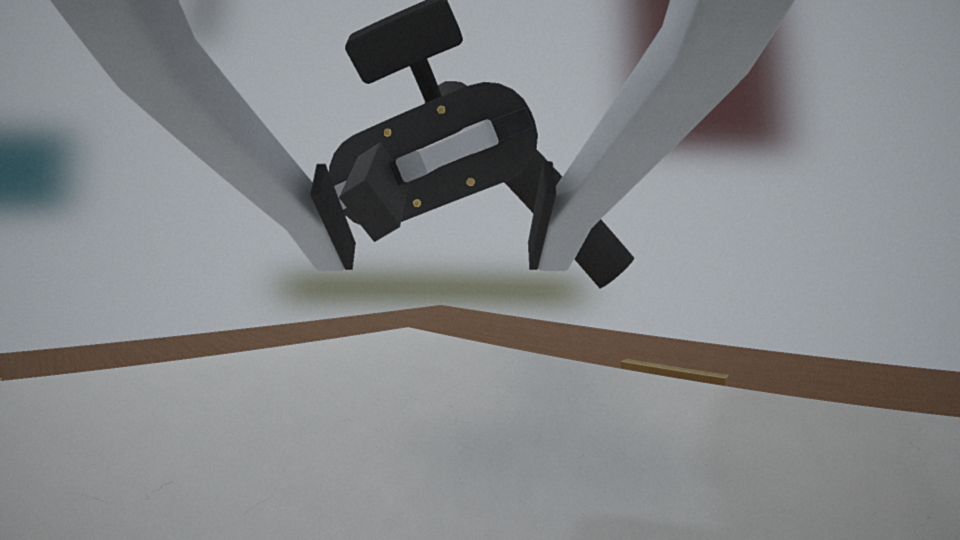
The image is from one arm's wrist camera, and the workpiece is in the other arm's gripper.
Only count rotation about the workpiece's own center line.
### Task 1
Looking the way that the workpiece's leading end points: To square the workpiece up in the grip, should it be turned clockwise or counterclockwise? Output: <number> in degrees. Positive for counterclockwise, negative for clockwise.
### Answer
9
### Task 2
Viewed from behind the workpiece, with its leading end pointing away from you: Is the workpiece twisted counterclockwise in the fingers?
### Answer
No
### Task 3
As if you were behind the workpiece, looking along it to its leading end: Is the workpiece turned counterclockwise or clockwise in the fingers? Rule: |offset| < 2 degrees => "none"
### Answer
Clockwise
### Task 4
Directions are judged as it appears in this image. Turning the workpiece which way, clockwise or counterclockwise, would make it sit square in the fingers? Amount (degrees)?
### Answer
Clockwise, 9 degrees
